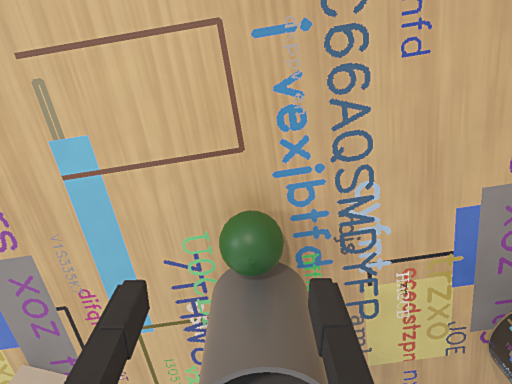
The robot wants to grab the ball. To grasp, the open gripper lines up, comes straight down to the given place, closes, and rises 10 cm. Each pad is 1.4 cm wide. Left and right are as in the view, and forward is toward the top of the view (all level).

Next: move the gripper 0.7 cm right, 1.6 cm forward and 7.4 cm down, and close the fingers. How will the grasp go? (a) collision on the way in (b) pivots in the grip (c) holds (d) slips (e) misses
e

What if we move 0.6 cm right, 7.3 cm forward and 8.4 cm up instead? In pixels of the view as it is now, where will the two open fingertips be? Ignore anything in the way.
[3, 257] and [447, 253]

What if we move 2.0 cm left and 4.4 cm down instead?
[132, 244] and [260, 243]

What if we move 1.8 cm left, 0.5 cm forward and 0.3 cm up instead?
[104, 290] and [269, 288]

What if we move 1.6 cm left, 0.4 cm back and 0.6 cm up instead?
[108, 311] and [273, 309]
